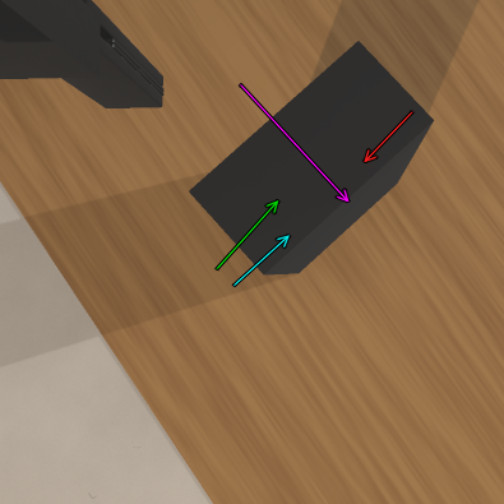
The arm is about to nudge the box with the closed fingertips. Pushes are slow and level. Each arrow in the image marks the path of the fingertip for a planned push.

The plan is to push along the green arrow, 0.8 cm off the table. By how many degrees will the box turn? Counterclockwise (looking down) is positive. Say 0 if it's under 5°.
-36
